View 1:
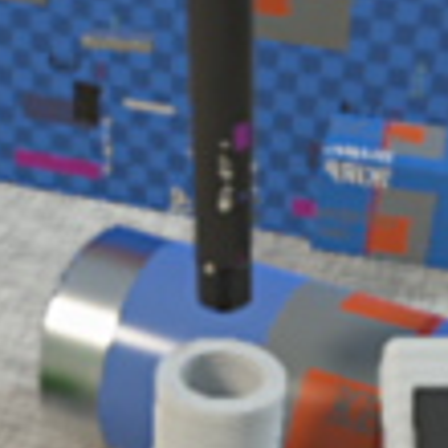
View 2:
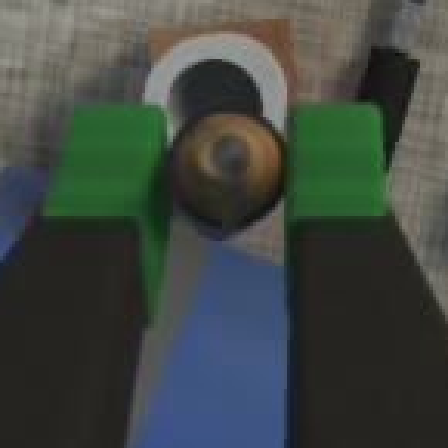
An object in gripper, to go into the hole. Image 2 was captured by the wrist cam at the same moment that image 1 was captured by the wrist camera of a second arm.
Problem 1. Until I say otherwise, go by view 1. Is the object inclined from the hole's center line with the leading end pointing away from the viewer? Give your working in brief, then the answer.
If it were straight, the object would be seen about 59° from end-on
It's seen about 49° from end-on
Its back end leans 59 - 49 = 10° toward the viewer, so its leading end points away from the viewer
Answer: yes
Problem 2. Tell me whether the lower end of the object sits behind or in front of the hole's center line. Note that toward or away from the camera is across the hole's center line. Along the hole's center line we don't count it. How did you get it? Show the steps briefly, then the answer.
Leading end at [224, 297], hole at [221, 374]
Gap along the axis ≈ 7.4 mm
Pushed straight in, it lands at [222, 327]
Its miss has a component of 47.0 px away from the viewer
Scale that way ≈ 2.68 px/mm
Offset = 47.0 / 2.68 = 17.5 mm
Answer: behind
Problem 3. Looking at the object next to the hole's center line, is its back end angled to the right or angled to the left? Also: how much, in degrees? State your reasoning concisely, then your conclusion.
Leading end at [224, 297]
50 mm back along its center line: [220, 91]
If it were straight, that would be at [241, 70]
The difference has a component of 18.8 px to the left
At about 5.41 px/mm, that's 18.8 / 5.41 = 3.5 mm
Its back end leans asin(3.5 / 50) = 4° that way, so its leading end points to the right
Answer: 4° left
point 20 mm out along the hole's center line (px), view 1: [228, 289]
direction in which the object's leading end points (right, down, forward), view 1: [0.02, 0.71, 0.70]
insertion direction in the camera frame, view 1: [-0.06, 0.82, 0.57]
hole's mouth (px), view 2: [214, 106]
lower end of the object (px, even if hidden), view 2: [219, 207]
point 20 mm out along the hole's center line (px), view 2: [207, 114]
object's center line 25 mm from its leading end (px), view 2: [220, 201]
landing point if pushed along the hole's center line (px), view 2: [221, 201]
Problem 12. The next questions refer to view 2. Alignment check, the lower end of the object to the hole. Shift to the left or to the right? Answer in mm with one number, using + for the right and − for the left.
-1.0
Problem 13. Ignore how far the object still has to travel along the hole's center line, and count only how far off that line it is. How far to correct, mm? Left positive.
1.0 mm
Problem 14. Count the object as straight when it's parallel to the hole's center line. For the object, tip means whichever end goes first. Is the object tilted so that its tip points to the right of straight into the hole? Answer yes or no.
no
